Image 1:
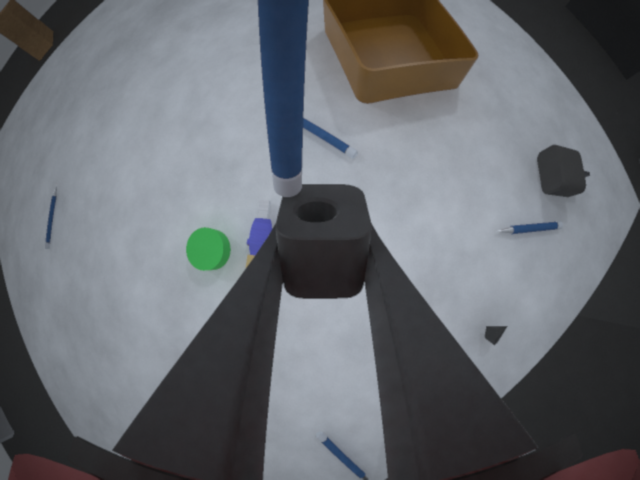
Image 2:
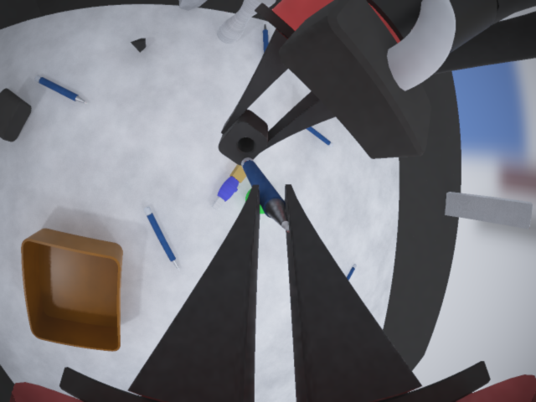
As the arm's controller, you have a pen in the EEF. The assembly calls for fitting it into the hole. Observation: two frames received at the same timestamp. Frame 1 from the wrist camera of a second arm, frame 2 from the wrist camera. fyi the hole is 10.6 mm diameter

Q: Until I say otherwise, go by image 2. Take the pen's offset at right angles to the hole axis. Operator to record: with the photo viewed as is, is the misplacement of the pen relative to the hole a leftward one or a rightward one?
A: Rightward

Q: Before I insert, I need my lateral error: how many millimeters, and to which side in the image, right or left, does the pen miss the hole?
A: 3 mm, right

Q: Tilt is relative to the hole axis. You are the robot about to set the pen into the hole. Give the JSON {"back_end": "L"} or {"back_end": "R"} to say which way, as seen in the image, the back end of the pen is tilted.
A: {"back_end": "R"}

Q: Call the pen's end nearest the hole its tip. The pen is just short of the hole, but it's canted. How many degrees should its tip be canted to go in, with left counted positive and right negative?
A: -9°

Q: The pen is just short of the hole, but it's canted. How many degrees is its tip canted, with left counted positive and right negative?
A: +9°

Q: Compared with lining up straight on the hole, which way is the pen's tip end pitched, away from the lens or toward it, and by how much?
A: Away from the lens, 23°

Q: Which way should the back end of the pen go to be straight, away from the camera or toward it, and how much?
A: Away from the camera, 23 degrees.

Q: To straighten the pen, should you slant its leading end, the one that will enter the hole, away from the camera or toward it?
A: toward

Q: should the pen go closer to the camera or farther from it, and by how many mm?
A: closer to the camera, 12 mm

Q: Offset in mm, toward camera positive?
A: -12 mm

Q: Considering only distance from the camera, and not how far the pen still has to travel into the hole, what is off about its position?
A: It is too far from the camera
